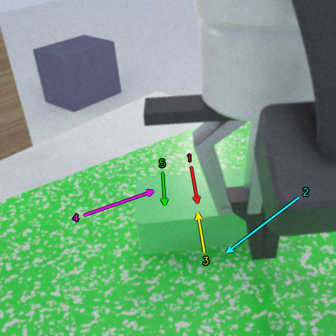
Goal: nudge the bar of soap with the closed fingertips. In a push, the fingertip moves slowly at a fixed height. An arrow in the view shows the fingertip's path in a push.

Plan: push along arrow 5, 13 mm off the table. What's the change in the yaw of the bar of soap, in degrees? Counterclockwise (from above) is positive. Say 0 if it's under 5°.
23
